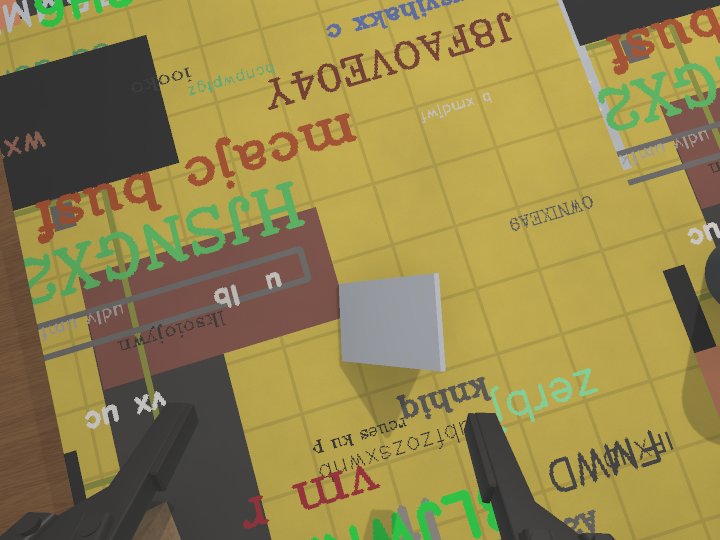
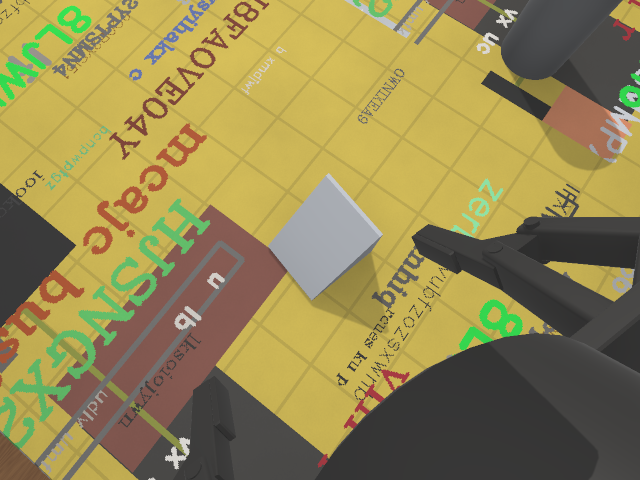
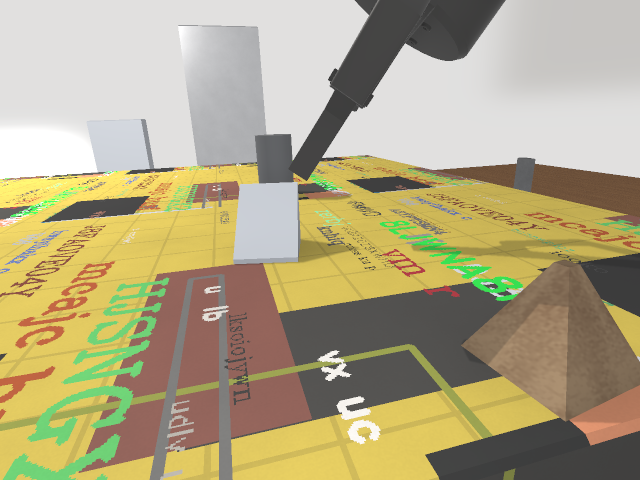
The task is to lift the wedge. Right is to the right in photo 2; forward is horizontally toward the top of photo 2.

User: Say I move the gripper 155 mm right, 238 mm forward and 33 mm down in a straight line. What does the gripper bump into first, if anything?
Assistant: The cylinder
